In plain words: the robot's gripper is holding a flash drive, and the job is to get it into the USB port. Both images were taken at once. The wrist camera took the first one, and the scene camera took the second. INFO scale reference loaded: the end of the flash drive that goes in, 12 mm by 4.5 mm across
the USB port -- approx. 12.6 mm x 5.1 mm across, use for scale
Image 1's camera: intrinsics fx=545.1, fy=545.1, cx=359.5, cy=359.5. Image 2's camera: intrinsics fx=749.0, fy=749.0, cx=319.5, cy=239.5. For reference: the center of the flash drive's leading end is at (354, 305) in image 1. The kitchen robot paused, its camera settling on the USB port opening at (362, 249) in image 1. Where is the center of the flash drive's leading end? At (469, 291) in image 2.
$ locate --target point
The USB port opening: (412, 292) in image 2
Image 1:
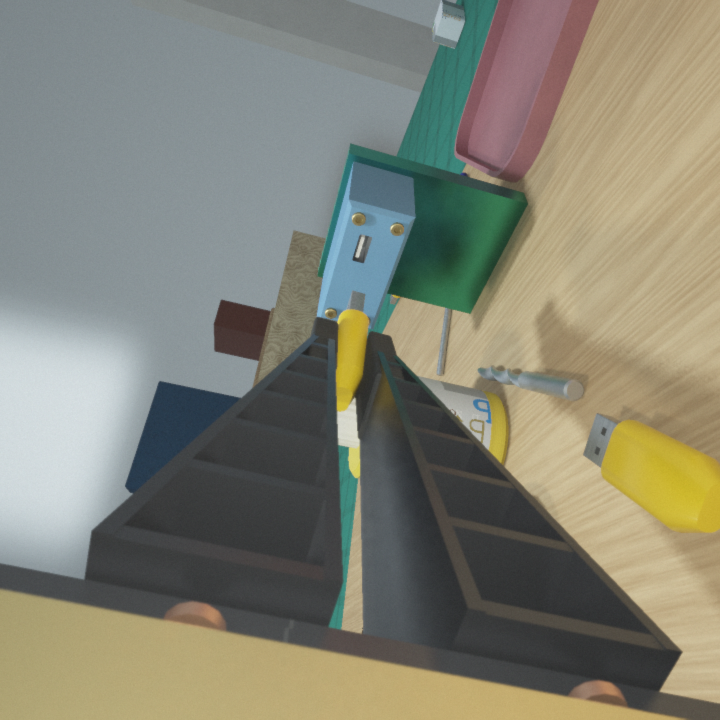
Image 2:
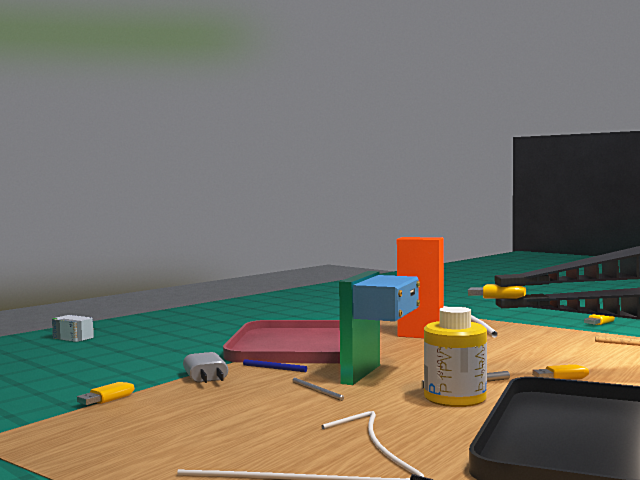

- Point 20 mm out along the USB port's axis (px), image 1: (359, 278)
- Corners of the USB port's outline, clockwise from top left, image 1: (359, 233), (372, 237), (364, 263), (351, 260)
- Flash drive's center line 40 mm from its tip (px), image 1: (340, 393)
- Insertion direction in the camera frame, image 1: [0.04, -0.69, 0.73]
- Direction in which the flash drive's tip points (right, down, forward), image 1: [0.09, -0.68, 0.73]
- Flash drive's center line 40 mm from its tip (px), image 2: (521, 291)
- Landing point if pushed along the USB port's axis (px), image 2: (414, 288)
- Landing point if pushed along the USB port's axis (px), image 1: (360, 235)

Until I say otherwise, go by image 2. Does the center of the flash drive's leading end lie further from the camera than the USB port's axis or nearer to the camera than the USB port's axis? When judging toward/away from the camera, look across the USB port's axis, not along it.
Further

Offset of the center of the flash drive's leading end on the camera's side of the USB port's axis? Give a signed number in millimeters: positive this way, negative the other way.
-5.2

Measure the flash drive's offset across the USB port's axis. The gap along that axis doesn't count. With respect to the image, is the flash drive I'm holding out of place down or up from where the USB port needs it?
up

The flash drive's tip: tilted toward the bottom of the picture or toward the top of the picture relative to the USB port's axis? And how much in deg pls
Down, 2 degrees
